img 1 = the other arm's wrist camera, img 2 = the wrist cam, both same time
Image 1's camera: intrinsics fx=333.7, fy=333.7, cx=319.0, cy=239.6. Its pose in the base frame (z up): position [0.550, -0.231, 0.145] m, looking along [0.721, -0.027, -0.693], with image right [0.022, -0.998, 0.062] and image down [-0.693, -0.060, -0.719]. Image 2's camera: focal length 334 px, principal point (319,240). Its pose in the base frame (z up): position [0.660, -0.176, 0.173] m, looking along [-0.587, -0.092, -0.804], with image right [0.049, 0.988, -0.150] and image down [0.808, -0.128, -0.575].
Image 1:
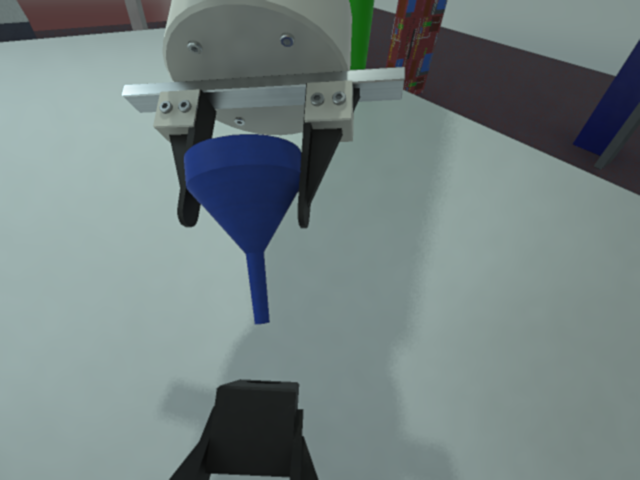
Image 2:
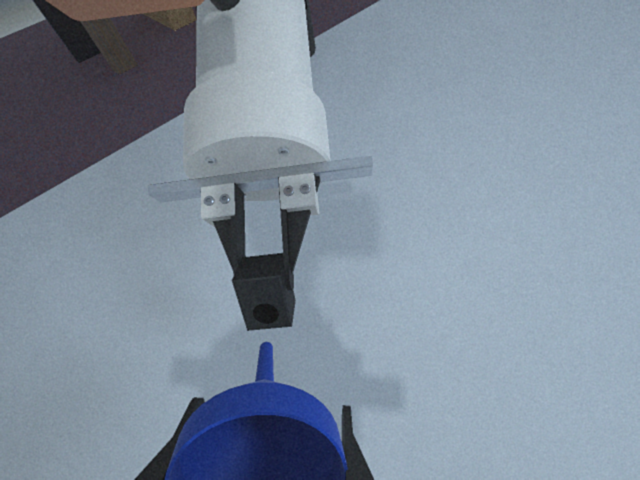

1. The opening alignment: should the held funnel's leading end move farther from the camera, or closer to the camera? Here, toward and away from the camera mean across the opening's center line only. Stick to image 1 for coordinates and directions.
Closer
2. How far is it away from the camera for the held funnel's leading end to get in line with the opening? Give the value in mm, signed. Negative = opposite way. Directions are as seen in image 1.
-2.3
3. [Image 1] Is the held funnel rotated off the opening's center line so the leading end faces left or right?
Right
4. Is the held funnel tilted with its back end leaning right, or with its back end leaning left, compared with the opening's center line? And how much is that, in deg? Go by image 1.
12 deg left
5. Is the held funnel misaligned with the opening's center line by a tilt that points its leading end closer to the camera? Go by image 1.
No
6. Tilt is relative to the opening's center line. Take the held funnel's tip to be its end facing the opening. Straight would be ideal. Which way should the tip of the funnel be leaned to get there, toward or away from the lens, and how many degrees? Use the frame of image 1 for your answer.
Toward the lens, 11°
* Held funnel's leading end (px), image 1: (262,323)
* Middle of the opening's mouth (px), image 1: (264,382)
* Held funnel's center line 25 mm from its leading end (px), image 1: (254,253)
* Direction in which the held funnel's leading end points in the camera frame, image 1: [0.13, 0.99, -0.12]
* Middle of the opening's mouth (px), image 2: (265,313)
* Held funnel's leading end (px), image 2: (266,347)
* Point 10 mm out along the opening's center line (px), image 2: (262,329)
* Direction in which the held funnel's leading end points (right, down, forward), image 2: [-0.13, -0.24, 0.96]
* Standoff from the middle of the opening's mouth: 19.1 mm
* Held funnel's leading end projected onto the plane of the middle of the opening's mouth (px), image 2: (273,316)
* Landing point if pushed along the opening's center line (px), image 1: (256,381)
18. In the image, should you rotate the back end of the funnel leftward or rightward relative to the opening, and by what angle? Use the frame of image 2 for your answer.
Leftward, 5°
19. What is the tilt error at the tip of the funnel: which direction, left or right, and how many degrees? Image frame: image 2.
Left, 5°
